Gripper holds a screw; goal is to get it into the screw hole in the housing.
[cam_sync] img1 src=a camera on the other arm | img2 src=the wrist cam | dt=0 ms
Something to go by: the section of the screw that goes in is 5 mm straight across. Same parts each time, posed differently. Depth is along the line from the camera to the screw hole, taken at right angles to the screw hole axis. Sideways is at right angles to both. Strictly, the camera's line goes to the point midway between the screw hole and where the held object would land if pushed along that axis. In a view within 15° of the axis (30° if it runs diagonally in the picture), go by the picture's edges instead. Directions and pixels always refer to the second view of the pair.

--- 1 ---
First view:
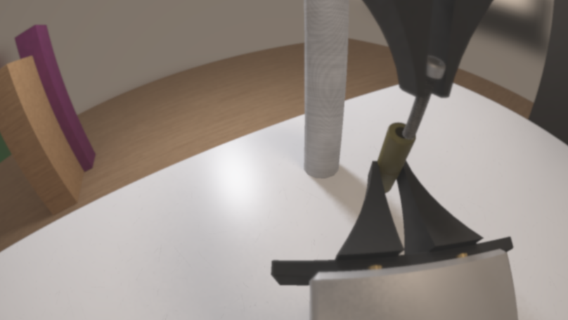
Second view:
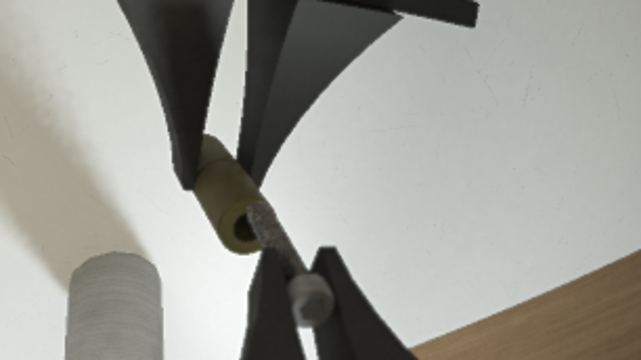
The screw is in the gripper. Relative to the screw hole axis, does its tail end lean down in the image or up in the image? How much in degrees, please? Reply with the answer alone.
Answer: Down, 3°

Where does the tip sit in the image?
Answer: (259, 212)

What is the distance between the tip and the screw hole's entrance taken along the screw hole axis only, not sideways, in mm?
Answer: 4.1 mm

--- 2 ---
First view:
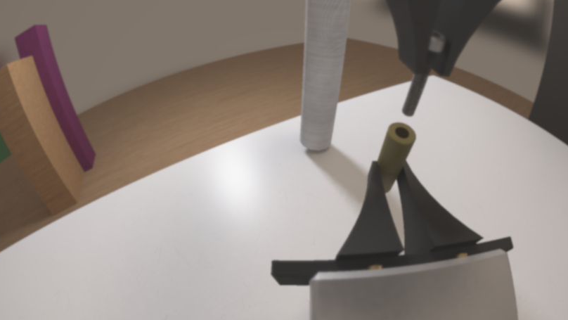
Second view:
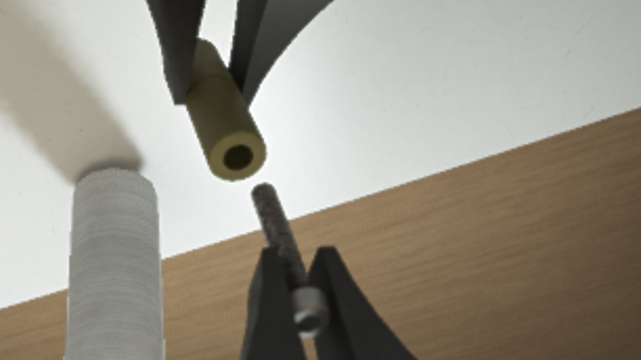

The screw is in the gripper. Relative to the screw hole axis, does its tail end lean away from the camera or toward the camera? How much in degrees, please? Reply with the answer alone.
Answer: Toward, 1°

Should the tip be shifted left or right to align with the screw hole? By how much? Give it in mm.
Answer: Left, 1.7 mm

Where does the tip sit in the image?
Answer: (262, 192)

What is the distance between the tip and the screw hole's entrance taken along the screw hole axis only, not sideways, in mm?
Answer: 11.9 mm

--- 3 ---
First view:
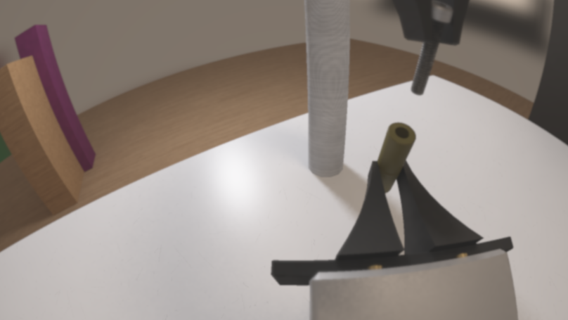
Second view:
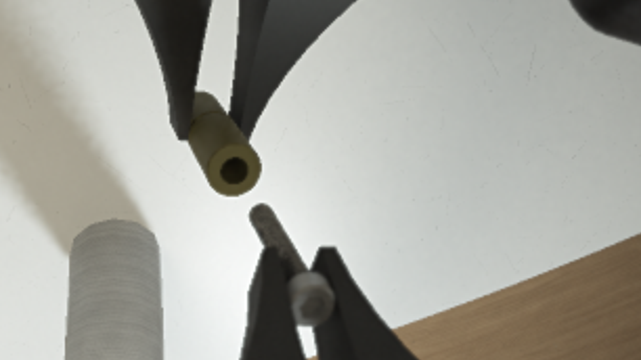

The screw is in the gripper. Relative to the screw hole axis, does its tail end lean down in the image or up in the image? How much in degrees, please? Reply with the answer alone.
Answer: 0°

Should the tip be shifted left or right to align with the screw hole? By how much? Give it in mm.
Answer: 0.0 mm

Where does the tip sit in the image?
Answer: (260, 214)

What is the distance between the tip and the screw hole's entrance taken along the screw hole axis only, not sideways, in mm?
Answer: 21.0 mm

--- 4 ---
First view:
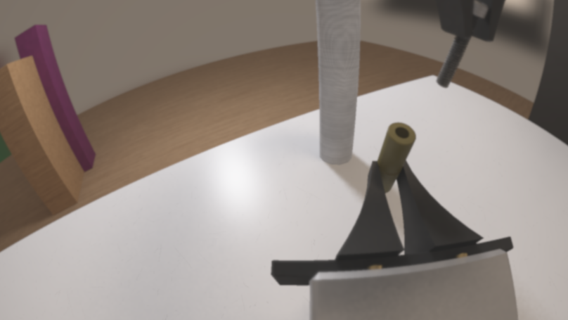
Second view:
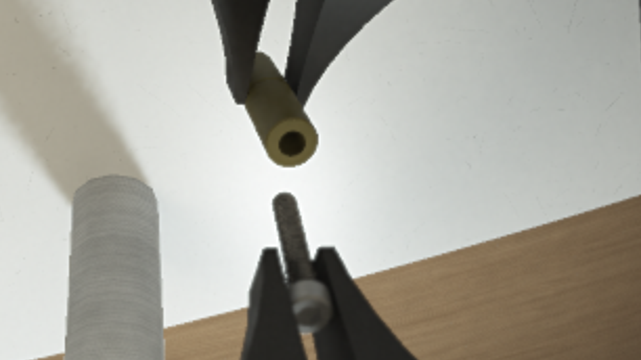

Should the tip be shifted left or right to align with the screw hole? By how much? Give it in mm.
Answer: Right, 6.6 mm

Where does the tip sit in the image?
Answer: (284, 202)

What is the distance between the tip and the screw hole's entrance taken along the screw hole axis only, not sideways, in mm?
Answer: 25.3 mm

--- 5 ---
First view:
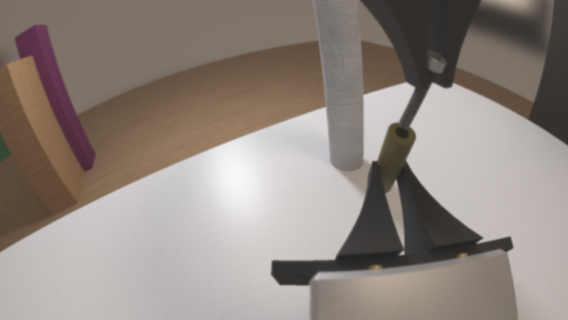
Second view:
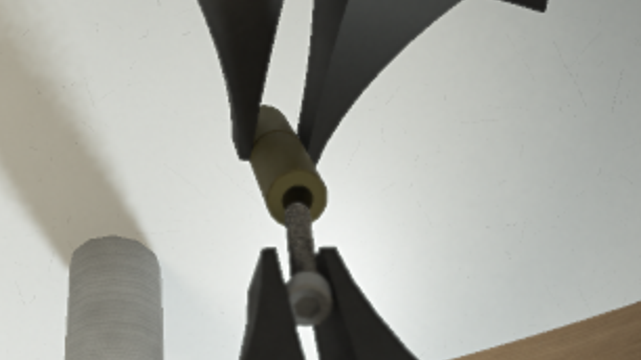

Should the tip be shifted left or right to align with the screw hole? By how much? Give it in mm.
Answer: Right, 1.2 mm

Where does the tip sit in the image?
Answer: (297, 214)

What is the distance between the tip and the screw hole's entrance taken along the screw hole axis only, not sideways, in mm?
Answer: 2.9 mm
